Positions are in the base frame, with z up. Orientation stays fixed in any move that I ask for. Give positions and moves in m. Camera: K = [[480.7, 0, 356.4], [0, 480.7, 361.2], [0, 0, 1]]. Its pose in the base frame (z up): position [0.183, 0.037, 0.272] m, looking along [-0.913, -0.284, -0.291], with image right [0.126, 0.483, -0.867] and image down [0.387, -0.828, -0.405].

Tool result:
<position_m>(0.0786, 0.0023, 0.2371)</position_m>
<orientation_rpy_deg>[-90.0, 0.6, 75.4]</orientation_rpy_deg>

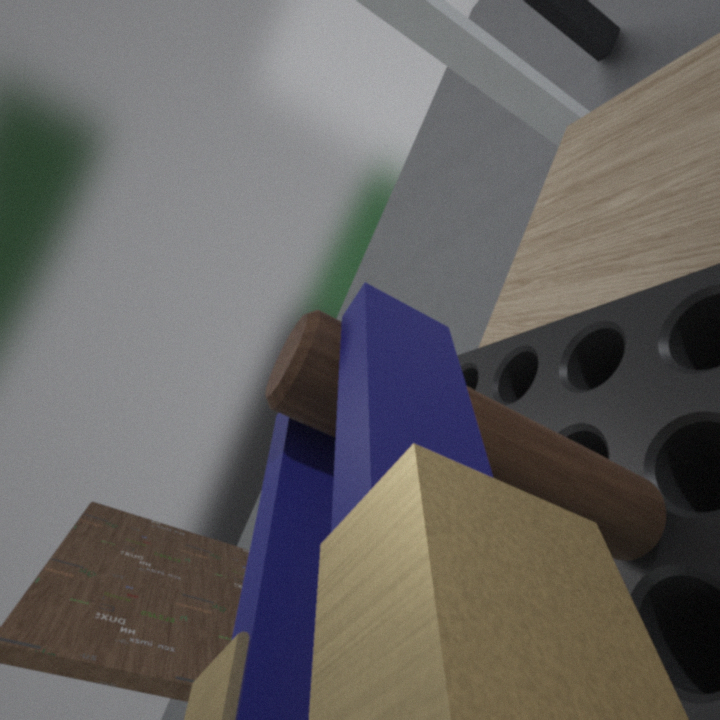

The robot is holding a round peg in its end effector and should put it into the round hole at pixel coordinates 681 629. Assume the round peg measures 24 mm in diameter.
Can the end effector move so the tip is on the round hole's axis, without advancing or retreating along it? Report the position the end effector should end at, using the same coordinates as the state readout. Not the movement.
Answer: (0.1055, -0.0074, 0.2371)
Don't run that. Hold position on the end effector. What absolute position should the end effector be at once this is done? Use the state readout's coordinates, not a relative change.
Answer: (0.0786, 0.0023, 0.2371)
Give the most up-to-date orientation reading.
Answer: [-90.0, 0.6, 75.4]
